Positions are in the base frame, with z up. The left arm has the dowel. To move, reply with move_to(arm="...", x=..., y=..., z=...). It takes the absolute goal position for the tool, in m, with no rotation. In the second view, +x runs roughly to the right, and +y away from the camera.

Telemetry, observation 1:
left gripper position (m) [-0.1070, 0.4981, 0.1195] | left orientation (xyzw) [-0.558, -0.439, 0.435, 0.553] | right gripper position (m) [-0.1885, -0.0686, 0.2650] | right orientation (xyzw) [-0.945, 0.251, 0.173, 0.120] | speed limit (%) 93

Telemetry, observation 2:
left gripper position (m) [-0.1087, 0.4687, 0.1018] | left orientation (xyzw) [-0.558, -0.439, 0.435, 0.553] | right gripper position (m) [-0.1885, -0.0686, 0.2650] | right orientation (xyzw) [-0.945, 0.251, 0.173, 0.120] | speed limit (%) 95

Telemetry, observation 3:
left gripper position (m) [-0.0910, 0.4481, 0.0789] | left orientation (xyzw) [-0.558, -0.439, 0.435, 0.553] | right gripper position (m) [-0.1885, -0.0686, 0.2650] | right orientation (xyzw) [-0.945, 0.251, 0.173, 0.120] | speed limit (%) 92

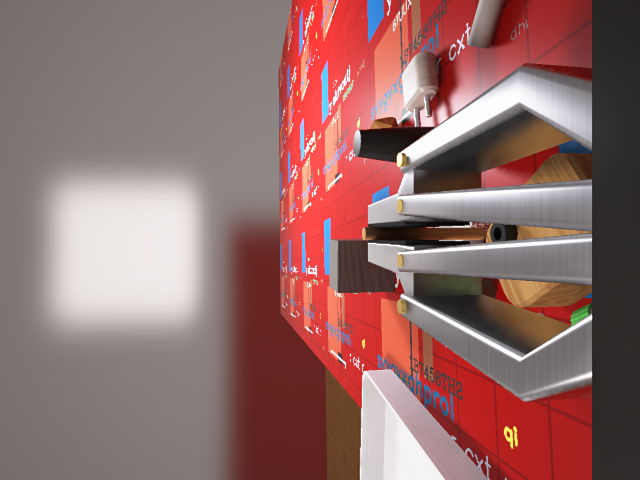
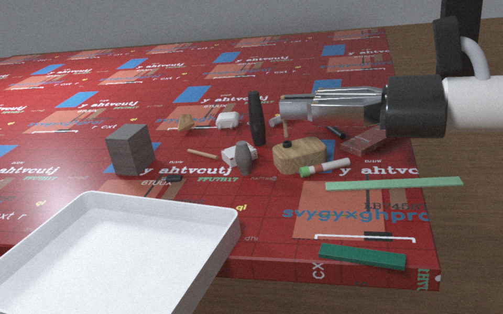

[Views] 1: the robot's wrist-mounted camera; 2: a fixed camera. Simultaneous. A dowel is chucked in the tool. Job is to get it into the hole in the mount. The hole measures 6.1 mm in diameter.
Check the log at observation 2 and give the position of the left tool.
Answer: [-0.1087, 0.4687, 0.1018]
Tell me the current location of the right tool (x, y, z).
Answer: [-0.1885, -0.0686, 0.2650]
